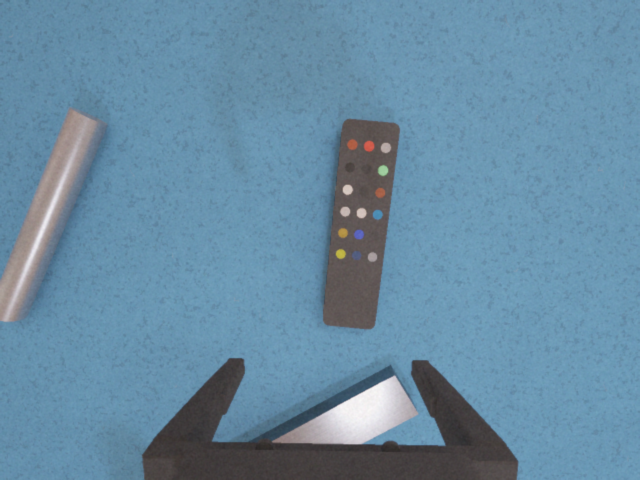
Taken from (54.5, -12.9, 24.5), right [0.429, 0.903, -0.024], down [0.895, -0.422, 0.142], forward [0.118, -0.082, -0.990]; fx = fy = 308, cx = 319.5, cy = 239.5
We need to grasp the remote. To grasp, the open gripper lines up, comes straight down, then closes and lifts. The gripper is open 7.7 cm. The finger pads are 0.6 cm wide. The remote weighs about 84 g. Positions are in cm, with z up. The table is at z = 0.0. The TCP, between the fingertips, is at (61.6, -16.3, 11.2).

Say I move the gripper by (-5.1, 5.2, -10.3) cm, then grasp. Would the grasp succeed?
Yes.

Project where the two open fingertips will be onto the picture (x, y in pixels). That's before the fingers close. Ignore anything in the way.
(310, 209) and (411, 209)
